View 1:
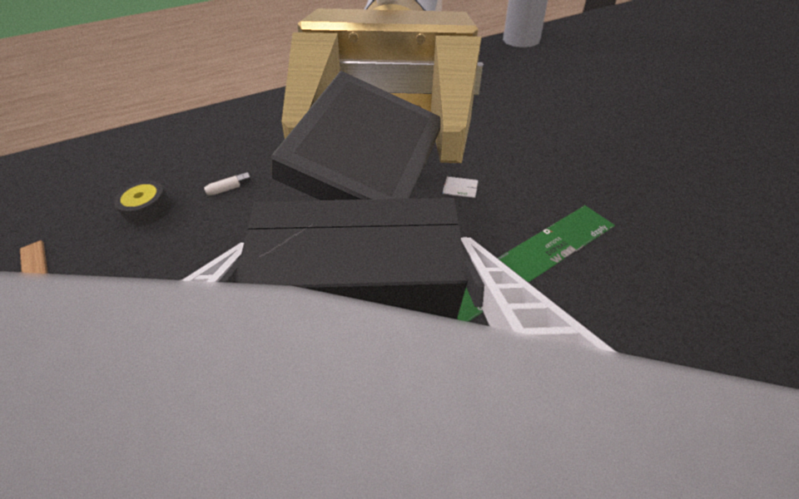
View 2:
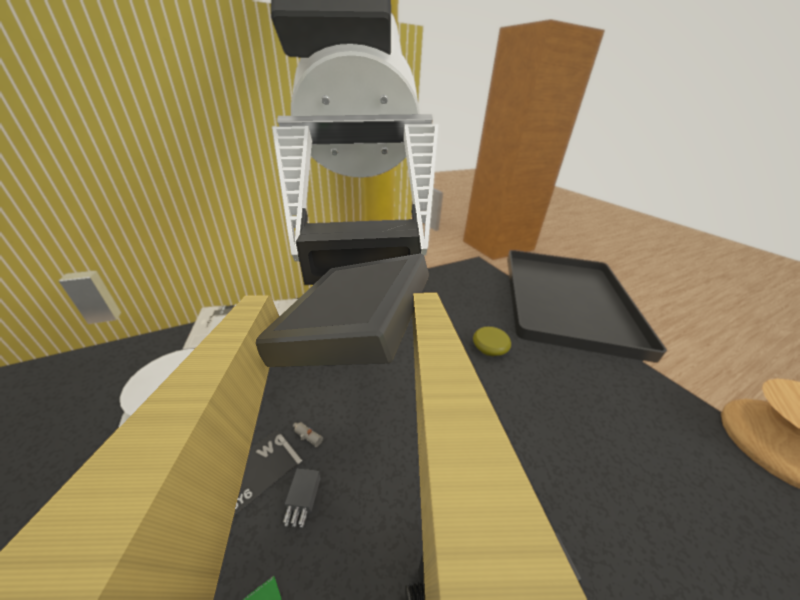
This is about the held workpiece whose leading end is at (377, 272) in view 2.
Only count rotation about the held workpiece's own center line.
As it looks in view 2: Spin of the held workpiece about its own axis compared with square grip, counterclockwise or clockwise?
counterclockwise

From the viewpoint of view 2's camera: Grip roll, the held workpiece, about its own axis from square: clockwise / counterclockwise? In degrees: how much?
counterclockwise, 16°

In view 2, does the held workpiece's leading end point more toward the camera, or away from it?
away

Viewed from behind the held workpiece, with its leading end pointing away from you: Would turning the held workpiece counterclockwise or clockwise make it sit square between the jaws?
clockwise

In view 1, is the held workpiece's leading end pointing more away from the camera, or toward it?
toward

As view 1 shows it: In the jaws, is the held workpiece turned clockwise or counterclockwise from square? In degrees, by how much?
clockwise, 16°
